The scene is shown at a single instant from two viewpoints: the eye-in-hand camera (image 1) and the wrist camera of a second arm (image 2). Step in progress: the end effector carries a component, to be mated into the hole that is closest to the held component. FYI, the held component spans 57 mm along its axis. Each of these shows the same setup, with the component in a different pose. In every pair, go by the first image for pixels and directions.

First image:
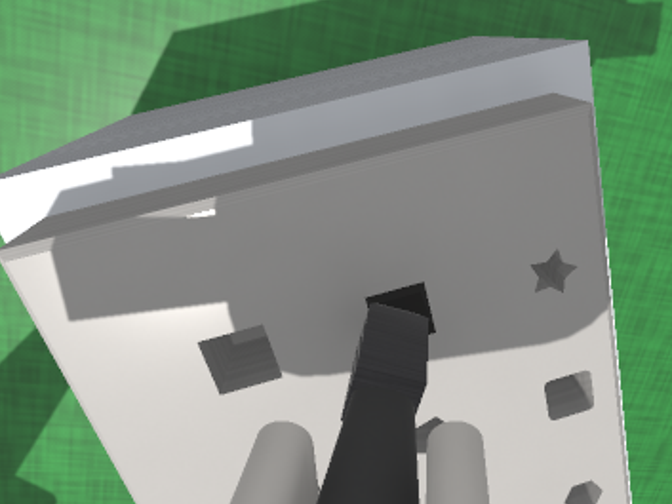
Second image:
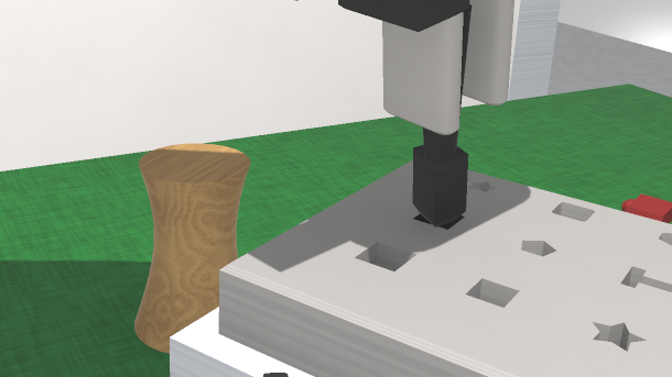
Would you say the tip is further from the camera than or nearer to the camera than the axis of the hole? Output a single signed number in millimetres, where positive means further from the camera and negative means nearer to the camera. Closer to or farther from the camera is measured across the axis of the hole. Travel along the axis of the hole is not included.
0.8
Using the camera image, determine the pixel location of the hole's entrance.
[401, 315]
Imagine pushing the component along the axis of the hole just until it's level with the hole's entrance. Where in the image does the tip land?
[392, 322]
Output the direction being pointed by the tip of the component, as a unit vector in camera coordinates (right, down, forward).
[0.00, -0.41, 0.91]

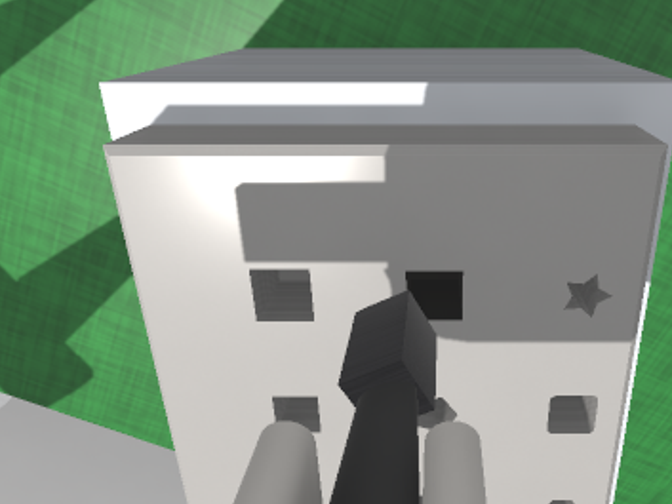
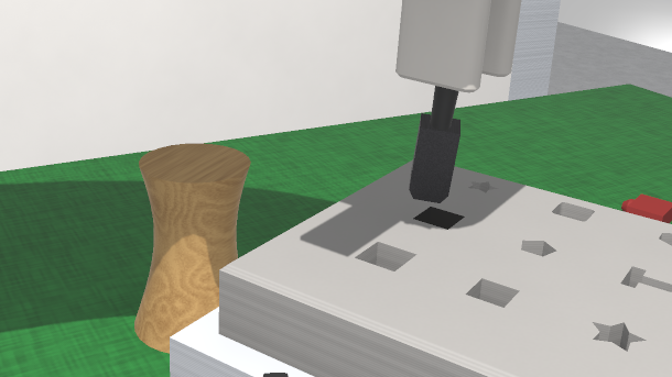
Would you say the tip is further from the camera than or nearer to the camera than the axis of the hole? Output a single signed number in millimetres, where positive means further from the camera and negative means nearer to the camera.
-0.7
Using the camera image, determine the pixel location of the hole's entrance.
[434, 296]
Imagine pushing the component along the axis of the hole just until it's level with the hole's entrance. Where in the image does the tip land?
[400, 290]
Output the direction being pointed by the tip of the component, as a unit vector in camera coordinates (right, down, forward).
[0.02, -0.48, 0.88]

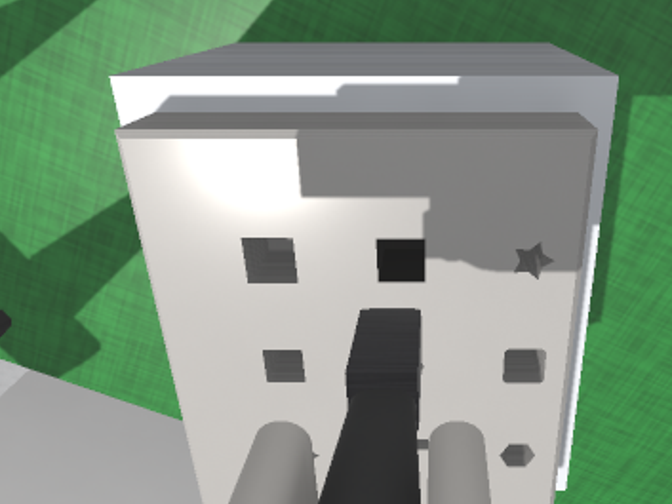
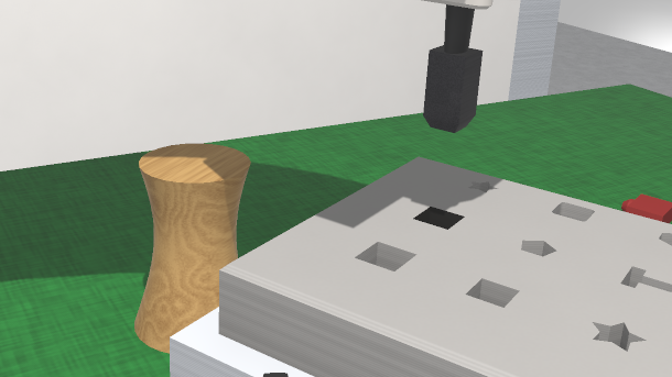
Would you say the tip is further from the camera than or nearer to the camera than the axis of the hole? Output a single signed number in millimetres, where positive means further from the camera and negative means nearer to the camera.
0.0
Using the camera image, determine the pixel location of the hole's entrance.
[401, 260]
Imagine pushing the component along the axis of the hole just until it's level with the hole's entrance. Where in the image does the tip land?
[401, 260]
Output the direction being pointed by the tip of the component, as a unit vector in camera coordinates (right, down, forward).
[0.00, -0.41, 0.91]

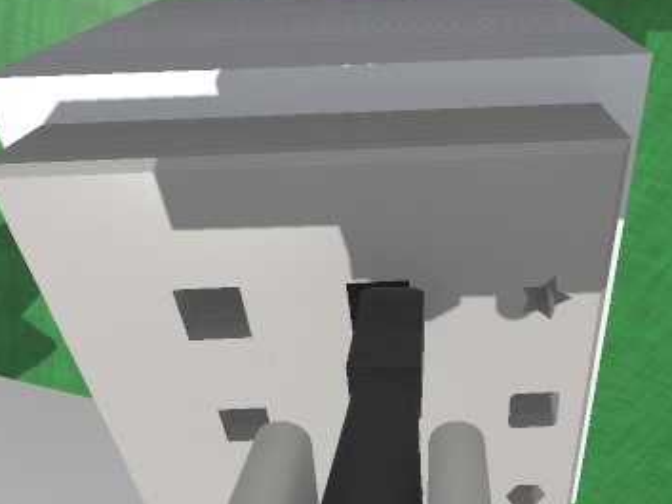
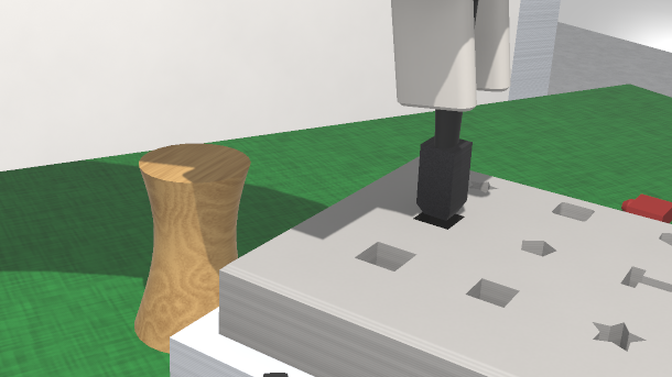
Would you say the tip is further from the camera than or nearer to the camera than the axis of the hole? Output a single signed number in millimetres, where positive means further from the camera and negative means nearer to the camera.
-1.1
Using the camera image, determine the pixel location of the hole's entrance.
[379, 306]
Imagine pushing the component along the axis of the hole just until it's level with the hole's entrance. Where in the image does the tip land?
[395, 302]
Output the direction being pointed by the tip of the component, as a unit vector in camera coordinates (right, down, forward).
[0.01, -0.54, 0.84]
